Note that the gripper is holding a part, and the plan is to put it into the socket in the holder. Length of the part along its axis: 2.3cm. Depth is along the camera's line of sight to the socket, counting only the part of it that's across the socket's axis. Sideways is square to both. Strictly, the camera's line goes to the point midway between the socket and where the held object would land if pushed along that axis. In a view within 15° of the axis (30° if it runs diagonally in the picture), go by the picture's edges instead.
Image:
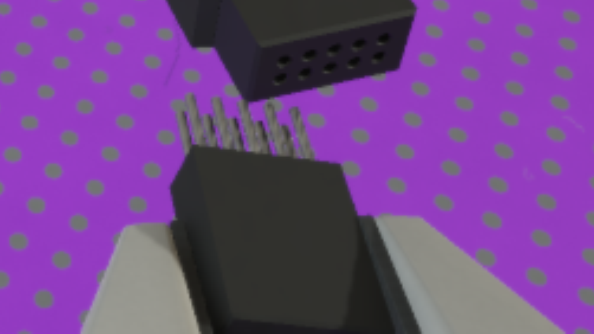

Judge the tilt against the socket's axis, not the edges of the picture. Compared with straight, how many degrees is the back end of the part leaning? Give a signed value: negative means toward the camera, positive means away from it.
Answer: -6°
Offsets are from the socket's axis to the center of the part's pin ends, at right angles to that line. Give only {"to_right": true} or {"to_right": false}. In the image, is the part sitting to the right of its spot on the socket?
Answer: {"to_right": false}
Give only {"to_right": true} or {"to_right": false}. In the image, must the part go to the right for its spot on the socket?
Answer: {"to_right": true}
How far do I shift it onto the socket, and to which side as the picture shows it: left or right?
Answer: 10.1 mm to the right
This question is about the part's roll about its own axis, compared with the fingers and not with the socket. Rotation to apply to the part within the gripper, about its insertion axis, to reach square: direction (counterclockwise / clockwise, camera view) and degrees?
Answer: counterclockwise, 14°
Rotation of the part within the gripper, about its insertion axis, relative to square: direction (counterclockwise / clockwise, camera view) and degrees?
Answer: clockwise, 14°
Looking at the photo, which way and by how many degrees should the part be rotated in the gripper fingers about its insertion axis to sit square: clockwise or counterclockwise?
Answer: counterclockwise, 14°
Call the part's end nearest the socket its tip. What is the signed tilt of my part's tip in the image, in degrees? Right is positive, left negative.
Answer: 11°
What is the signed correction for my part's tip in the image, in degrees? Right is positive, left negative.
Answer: -11°
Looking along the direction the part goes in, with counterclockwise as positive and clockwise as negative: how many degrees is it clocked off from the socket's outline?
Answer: -14°
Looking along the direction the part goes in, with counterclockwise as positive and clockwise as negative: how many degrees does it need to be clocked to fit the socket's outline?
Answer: 14°
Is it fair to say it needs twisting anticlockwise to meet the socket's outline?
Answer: Yes
